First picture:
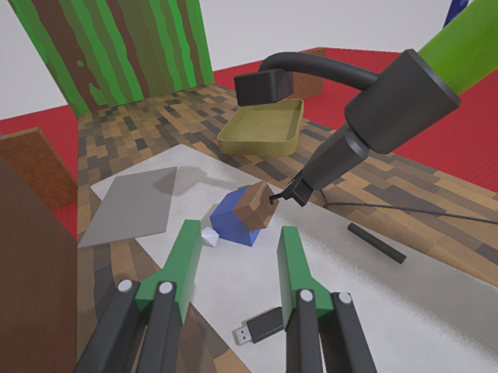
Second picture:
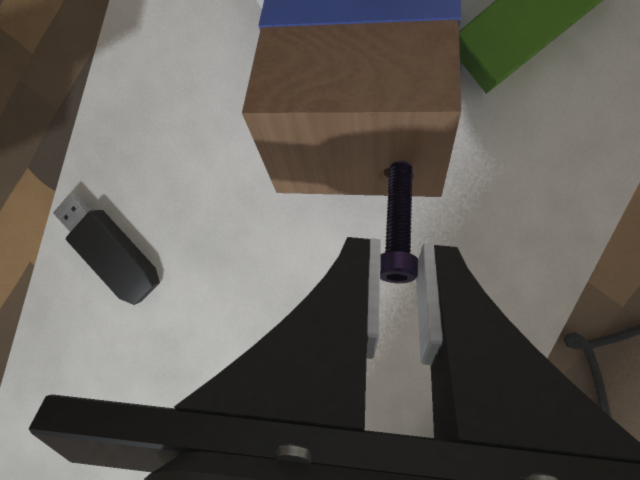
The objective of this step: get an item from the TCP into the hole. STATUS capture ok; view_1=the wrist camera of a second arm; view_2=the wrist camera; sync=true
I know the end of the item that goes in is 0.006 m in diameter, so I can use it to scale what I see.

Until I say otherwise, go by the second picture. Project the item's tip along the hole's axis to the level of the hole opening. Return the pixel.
(400, 166)

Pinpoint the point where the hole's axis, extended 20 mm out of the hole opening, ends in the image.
(393, 246)

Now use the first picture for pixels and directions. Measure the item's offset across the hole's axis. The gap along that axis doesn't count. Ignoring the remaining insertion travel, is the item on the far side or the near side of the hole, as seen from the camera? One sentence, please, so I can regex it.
It is on the near side.

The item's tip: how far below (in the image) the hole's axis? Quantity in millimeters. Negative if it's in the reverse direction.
-5

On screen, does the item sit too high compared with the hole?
Yes

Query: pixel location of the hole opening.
(272, 201)

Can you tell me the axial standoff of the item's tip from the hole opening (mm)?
0 mm

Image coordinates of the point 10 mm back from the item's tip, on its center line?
(277, 196)

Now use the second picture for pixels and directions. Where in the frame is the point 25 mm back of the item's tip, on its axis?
(397, 258)

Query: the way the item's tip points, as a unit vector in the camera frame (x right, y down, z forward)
[0.11, -0.91, 0.40]

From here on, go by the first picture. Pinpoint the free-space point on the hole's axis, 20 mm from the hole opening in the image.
(285, 197)

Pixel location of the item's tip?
(270, 198)

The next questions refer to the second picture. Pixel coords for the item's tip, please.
(400, 167)

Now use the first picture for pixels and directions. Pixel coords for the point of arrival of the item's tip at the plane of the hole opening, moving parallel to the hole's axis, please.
(270, 198)

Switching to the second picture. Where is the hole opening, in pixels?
(396, 176)

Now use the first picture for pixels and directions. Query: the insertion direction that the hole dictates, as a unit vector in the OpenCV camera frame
[-0.73, 0.26, 0.63]
